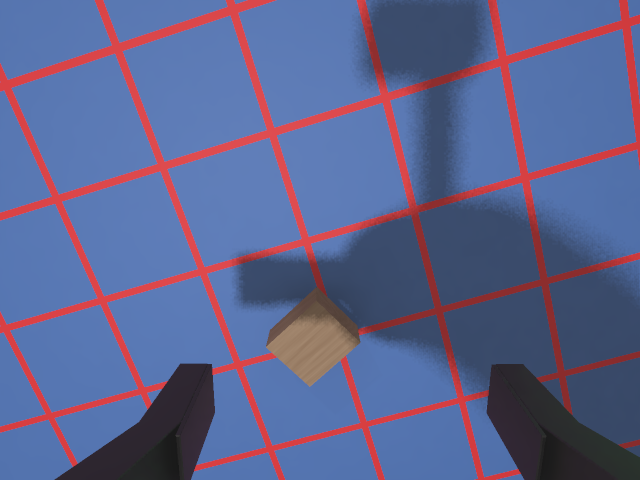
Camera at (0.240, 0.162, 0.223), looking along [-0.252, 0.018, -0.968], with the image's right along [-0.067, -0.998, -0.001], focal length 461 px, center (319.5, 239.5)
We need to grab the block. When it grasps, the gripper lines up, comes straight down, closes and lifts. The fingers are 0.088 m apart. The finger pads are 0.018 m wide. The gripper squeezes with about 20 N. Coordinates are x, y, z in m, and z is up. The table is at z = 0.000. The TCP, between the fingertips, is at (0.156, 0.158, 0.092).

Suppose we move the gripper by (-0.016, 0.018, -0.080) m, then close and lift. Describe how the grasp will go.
It's held firmly, and lifts cleanly.
